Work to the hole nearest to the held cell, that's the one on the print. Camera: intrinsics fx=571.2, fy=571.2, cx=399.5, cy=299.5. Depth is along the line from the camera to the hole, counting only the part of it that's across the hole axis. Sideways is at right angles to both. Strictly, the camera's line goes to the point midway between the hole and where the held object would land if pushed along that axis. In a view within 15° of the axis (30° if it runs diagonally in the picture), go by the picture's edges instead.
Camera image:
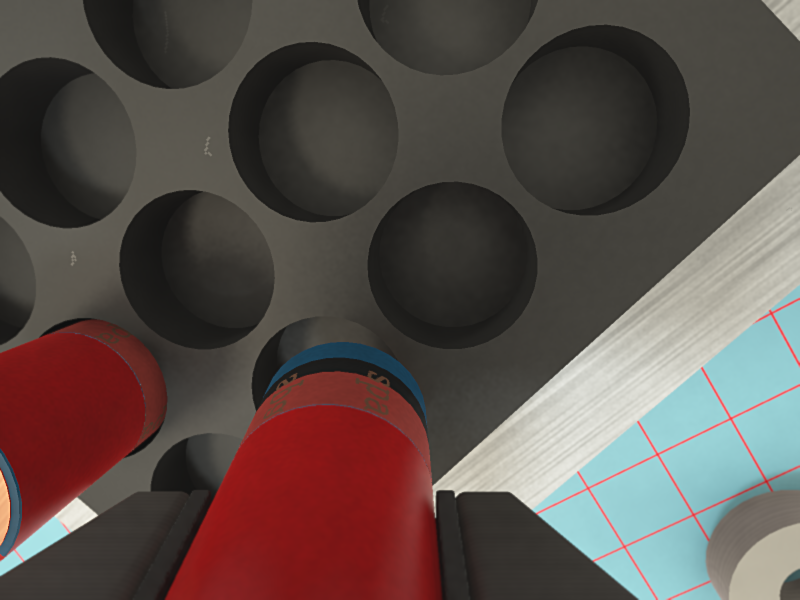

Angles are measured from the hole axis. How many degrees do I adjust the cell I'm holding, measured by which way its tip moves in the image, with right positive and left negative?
8°
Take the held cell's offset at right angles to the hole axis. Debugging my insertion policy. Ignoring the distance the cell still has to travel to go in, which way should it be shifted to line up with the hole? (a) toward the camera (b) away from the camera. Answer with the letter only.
b
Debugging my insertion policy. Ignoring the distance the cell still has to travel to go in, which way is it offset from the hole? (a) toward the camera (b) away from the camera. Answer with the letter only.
a
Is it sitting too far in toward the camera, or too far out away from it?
Too far in toward the camera
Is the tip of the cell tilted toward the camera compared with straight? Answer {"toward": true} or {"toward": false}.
{"toward": true}
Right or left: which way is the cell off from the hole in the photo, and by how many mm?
Right, 4 mm
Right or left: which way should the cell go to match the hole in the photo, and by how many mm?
Left, 4 mm
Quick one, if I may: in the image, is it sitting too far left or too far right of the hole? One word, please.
right
